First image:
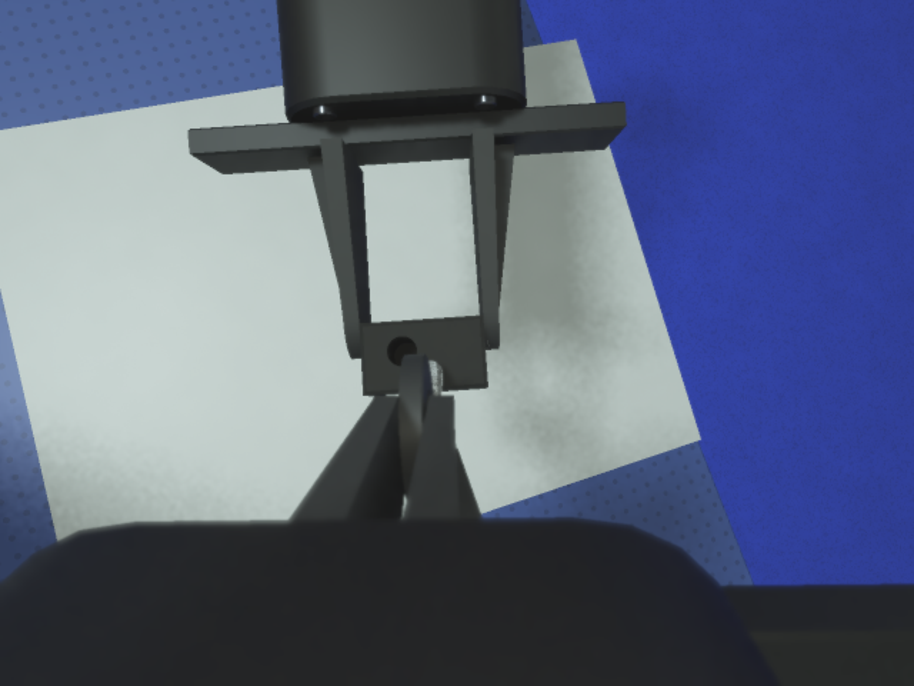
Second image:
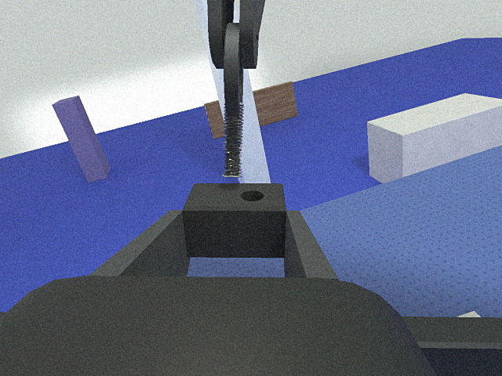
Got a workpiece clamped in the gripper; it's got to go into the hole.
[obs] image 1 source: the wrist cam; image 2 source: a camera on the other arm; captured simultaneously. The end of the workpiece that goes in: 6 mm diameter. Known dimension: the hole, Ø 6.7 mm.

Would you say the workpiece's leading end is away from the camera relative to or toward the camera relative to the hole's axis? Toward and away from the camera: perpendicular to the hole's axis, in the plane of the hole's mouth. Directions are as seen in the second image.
away

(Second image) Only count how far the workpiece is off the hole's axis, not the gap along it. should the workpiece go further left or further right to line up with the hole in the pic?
further right

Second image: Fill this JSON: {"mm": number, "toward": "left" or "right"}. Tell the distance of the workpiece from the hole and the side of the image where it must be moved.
{"mm": 5.5, "toward": "right"}

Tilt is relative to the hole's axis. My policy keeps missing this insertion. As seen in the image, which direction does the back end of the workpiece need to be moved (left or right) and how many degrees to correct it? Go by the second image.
Left, 3 degrees

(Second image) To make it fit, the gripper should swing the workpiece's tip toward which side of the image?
Right

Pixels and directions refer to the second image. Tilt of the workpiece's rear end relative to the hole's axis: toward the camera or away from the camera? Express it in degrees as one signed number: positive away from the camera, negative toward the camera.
22
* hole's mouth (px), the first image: (402, 351)
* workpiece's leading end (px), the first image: (429, 372)
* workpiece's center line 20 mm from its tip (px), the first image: (423, 409)
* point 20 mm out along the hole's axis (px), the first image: (391, 342)
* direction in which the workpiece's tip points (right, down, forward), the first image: [0.00, -0.28, 0.96]
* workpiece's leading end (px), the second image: (232, 177)
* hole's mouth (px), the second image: (252, 195)
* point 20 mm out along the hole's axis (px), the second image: (251, 126)
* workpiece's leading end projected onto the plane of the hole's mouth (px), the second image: (232, 187)
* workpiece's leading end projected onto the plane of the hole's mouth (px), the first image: (430, 373)
